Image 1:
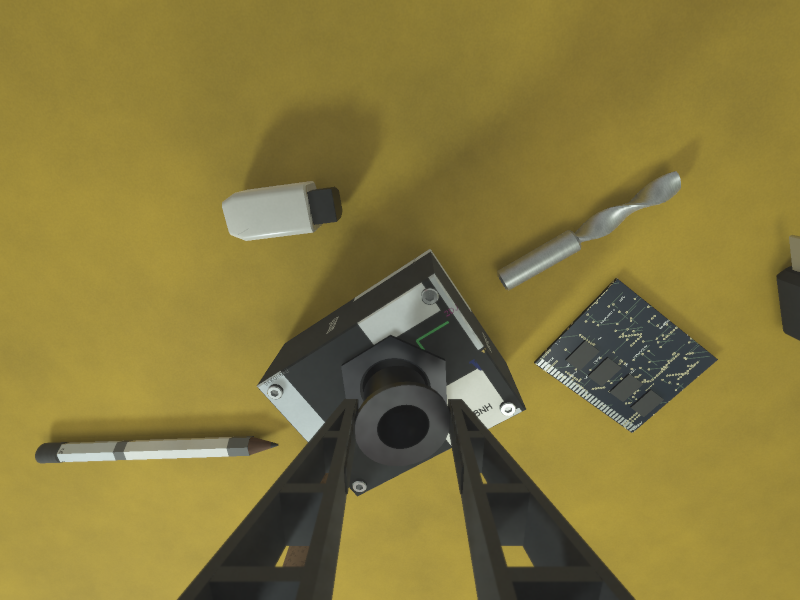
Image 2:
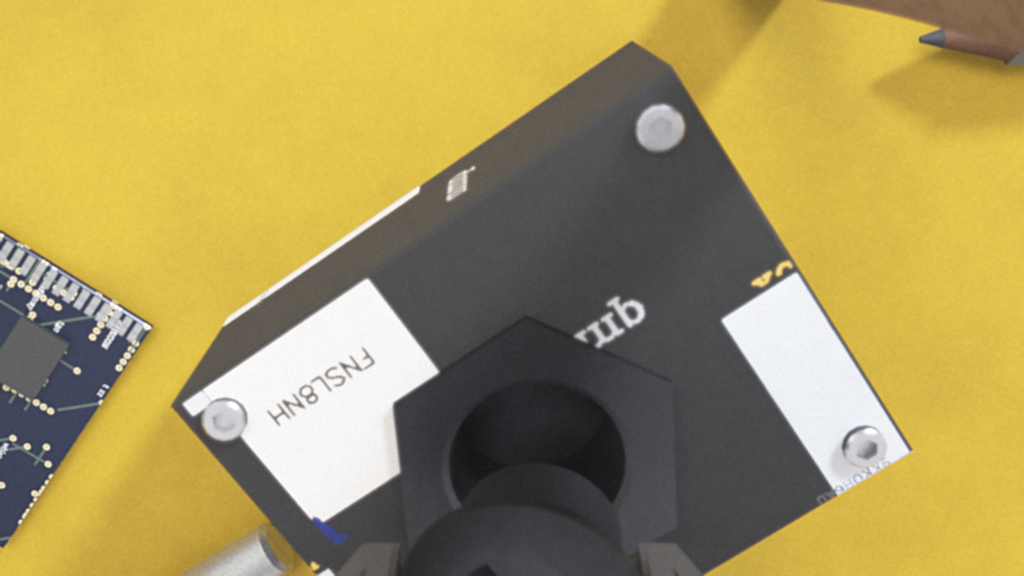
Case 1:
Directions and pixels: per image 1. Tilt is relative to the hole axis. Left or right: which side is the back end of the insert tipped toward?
Right

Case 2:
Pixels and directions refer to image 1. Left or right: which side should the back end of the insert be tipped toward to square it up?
Left

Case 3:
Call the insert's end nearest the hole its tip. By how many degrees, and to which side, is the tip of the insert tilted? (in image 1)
10° to the left

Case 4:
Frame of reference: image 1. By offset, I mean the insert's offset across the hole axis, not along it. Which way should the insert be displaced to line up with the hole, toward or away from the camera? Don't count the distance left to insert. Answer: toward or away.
away
